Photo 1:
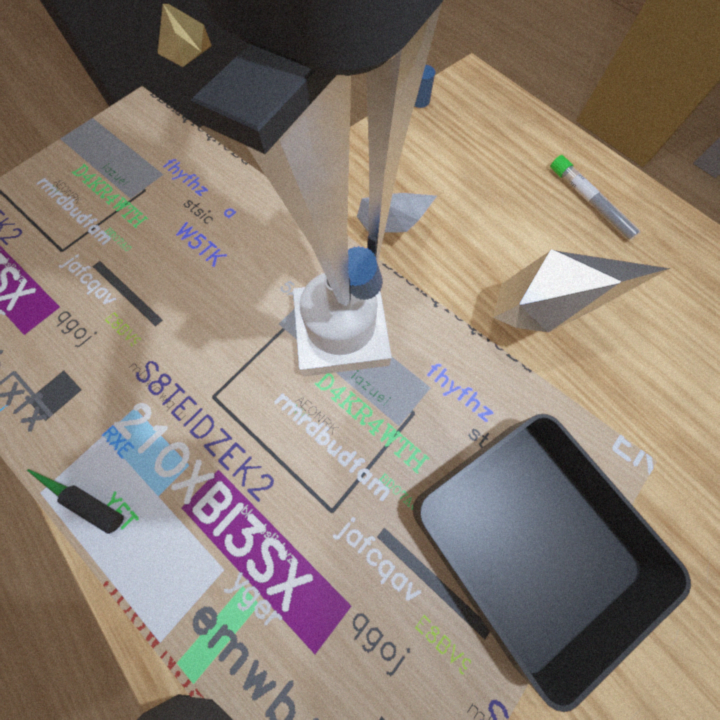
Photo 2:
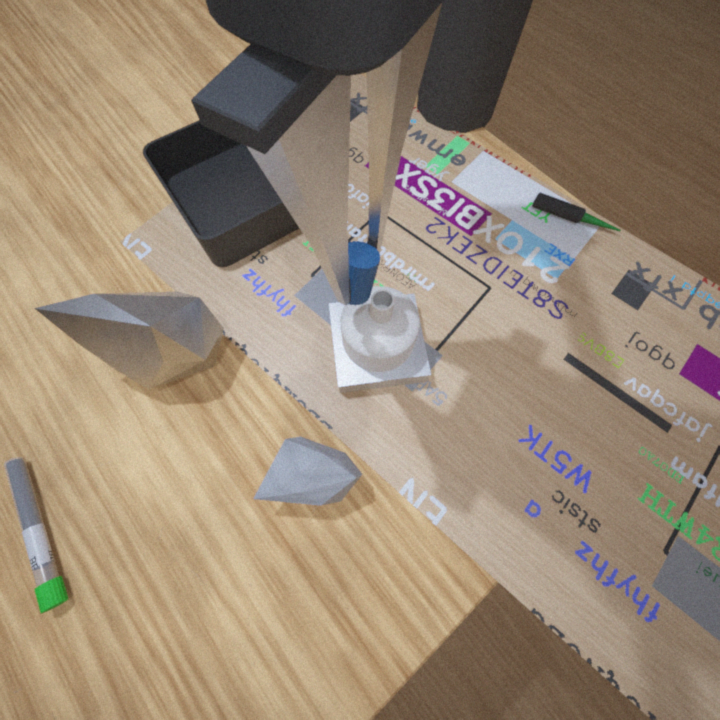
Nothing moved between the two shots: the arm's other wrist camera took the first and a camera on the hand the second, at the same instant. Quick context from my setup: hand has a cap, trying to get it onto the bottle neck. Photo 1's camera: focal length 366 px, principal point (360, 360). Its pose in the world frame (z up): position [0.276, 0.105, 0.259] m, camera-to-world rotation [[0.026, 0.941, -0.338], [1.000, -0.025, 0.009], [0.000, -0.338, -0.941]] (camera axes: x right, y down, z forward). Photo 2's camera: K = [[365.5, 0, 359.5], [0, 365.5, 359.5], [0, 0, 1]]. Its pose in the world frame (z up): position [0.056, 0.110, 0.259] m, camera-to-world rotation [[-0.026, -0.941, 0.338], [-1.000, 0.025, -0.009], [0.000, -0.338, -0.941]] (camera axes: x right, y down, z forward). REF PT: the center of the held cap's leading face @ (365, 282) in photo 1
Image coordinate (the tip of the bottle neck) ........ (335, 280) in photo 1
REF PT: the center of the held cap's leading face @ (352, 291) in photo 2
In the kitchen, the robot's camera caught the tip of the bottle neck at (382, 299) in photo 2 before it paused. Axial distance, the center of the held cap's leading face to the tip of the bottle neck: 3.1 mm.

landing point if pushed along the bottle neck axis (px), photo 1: (365, 285)
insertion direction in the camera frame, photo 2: [0.00, 0.34, 0.94]
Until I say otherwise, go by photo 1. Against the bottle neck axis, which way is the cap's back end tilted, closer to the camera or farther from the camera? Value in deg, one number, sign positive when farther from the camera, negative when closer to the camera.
-13
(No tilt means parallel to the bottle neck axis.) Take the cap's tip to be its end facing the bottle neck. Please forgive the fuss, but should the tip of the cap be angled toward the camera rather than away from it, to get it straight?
Yes
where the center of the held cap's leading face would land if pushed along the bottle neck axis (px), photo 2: (352, 294)
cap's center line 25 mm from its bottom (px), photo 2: (360, 257)
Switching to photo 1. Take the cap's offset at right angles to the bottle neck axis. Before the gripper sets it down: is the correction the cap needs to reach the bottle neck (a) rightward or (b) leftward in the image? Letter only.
b
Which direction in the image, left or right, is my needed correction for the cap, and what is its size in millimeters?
Left, 17.0 mm
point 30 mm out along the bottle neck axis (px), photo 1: (332, 248)
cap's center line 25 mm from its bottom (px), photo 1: (357, 267)
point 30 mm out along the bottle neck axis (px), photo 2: (386, 269)
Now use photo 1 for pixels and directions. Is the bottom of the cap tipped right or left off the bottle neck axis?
right
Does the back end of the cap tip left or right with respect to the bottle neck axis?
left
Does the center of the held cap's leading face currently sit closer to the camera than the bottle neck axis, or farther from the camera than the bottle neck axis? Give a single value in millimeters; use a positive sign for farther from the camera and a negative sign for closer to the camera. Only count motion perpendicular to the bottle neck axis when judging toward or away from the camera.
-4.1
